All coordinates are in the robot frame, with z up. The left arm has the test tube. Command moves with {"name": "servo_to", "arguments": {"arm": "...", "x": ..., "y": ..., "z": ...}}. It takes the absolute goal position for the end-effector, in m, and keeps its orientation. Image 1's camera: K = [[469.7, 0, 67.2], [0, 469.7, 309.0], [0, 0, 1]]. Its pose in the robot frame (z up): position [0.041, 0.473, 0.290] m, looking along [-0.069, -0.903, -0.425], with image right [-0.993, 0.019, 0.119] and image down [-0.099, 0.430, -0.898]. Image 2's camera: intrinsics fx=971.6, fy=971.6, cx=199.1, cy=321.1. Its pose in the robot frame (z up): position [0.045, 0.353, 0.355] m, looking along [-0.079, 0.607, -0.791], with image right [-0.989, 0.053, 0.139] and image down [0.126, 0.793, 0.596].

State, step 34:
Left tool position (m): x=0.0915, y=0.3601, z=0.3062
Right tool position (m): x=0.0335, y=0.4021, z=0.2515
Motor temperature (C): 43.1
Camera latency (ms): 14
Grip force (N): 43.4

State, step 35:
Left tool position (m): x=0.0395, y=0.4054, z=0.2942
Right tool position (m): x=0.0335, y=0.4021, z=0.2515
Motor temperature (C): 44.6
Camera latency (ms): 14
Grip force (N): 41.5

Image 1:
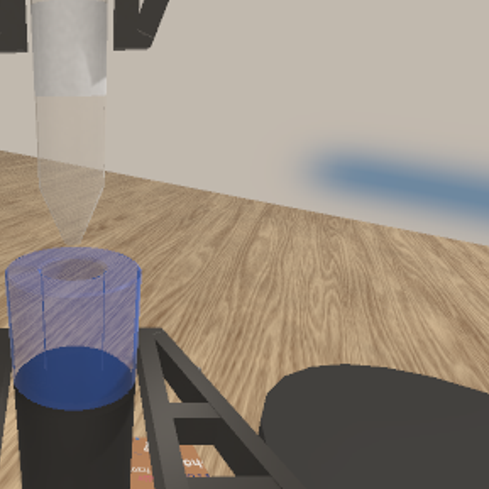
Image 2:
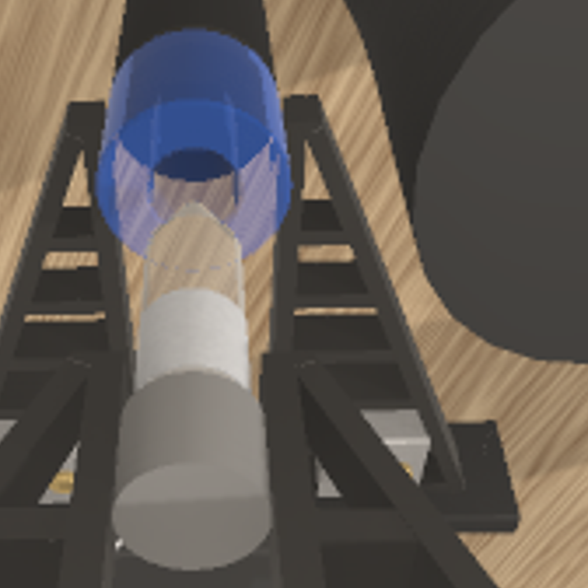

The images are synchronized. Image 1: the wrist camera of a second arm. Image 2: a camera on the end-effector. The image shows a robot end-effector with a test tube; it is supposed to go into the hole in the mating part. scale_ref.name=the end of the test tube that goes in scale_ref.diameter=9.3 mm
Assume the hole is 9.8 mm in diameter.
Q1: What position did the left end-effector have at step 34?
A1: x=0.0915, y=0.3601, z=0.3062
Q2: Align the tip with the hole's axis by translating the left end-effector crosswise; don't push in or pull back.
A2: {"name": "servo_to", "arguments": {"arm": "left", "x": 0.0395, "y": 0.4054, "z": 0.2942}}
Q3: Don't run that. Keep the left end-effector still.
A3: {"name": "servo_to", "arguments": {"arm": "left", "x": 0.0395, "y": 0.4054, "z": 0.2942}}
